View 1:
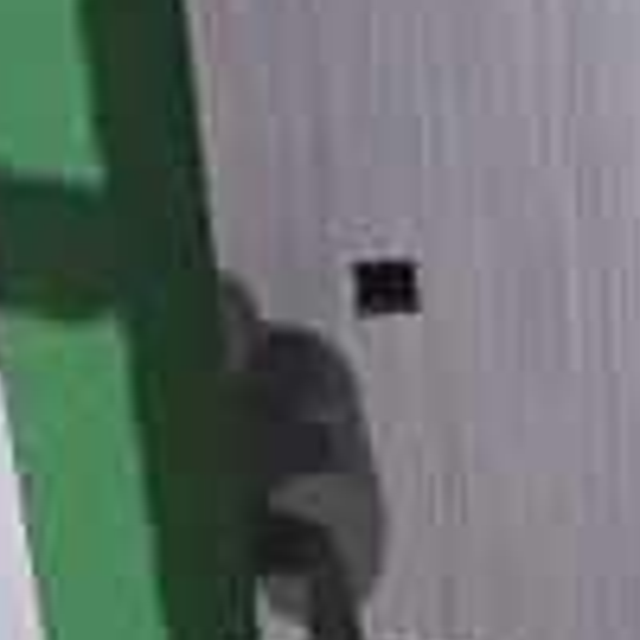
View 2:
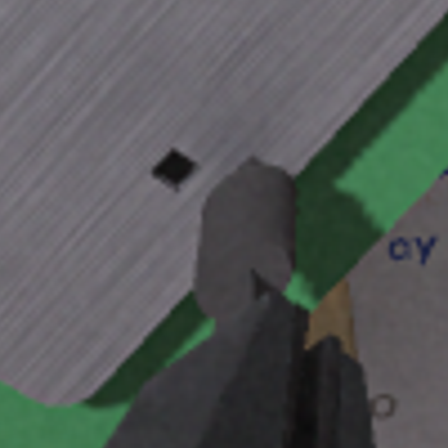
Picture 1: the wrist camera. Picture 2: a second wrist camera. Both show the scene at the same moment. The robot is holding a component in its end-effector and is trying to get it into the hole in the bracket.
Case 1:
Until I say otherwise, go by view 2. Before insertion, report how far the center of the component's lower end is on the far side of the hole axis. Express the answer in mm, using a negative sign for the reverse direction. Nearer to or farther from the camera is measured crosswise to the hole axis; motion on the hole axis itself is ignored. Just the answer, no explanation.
1.3

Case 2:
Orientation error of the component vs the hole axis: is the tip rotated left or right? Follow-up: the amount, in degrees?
right, 5°
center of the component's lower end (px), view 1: (287, 358)
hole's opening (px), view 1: (385, 287)
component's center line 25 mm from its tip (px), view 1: (324, 593)
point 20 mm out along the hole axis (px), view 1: (394, 477)
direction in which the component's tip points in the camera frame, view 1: [0.00, -0.37, 0.93]
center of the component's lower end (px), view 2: (251, 176)
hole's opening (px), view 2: (175, 170)
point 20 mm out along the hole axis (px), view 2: (180, 276)
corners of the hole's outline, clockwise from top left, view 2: (173, 147), (202, 167), (178, 193), (148, 173)
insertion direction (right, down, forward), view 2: [-0.18, -0.38, 0.91]
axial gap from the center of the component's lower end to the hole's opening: 0.4 mm
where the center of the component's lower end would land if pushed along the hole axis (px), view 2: (251, 174)
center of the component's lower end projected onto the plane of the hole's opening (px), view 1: (287, 355)

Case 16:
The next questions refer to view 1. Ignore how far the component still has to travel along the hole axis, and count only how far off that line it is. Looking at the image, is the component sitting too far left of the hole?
Yes

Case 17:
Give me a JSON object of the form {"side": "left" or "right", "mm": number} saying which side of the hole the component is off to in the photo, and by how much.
{"side": "left", "mm": 6.0}

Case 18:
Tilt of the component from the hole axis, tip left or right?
left
